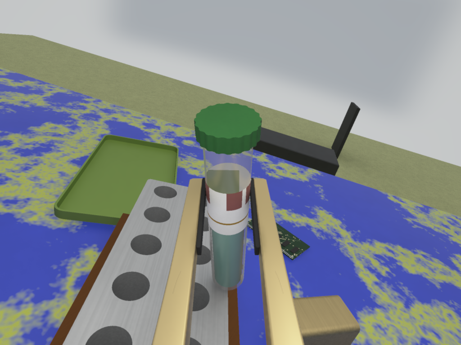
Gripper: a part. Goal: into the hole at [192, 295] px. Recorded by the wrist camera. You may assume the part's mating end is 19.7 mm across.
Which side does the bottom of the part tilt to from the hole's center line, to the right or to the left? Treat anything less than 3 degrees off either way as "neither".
right
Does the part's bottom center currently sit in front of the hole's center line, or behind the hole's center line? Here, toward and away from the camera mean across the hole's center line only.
behind
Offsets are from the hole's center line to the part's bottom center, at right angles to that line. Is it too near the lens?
No
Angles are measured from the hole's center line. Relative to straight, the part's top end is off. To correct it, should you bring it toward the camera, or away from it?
away
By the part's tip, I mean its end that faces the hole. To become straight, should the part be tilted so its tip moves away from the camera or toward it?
It should be tilted so its tip moves toward the camera.
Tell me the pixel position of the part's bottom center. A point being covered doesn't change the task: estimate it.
[228, 275]
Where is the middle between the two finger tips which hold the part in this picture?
[228, 181]
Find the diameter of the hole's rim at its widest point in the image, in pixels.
35
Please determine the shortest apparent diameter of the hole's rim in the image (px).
29
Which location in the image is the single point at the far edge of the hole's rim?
[197, 282]
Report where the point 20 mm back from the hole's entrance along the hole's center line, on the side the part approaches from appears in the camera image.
[199, 270]
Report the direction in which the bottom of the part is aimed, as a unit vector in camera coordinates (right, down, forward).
[0.00, 0.75, 0.66]
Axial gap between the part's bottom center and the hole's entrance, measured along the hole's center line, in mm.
5.8 mm
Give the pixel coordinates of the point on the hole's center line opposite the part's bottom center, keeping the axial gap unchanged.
[194, 288]
